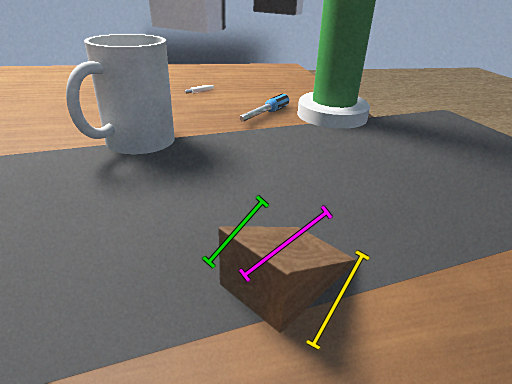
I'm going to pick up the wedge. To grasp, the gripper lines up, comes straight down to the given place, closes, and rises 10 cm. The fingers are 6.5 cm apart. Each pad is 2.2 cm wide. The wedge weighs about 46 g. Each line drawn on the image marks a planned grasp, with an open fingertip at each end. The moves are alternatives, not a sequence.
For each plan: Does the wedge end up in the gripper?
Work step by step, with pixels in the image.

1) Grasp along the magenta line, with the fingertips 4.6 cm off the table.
Open fingertips: (244, 275) and (326, 212)
Way in: clear.
Between the pads: nothing. They close 0.4 cm short of it.
Answer: No.

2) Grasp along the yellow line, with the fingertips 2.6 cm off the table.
Open fingertips: (313, 344) and (362, 255)
Way in: clear.
Between the pads: nothing. They close 0.5 cm to the side of it.
Answer: No.
